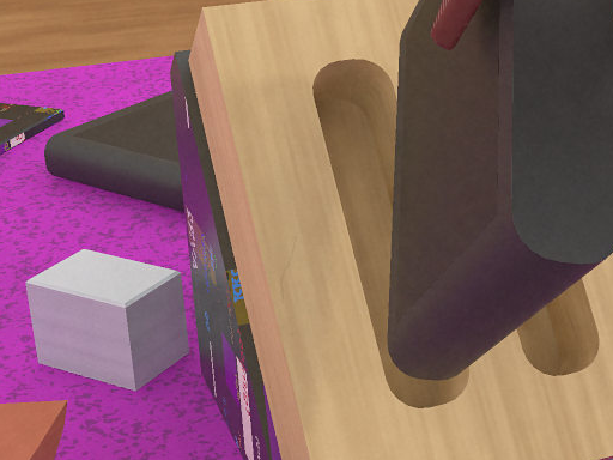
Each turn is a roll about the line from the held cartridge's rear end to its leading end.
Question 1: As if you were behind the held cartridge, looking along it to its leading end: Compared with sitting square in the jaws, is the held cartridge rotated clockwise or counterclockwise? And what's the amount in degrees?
Counterclockwise, 18°

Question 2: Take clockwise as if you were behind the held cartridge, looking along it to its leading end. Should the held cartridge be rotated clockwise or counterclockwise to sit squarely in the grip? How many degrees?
Clockwise, 18°

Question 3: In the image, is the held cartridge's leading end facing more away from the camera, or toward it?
Away
